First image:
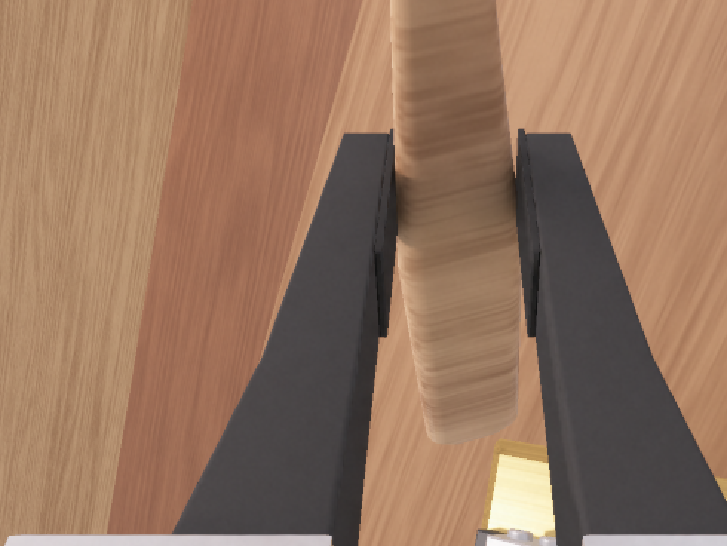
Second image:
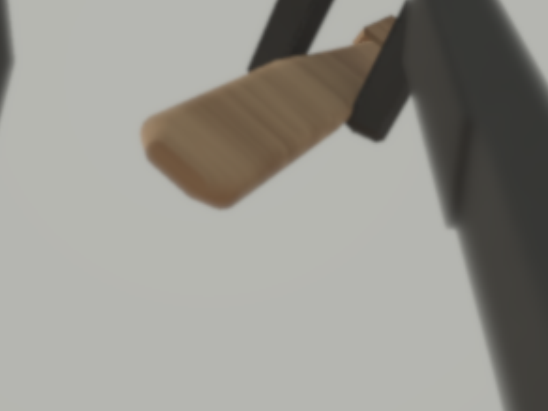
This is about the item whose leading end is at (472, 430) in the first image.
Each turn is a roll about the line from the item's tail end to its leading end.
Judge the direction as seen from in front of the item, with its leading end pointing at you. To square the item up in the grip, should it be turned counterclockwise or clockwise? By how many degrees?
15.5° counterclockwise

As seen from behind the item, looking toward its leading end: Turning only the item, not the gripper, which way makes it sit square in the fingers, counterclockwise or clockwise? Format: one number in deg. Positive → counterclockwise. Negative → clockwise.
-15.5
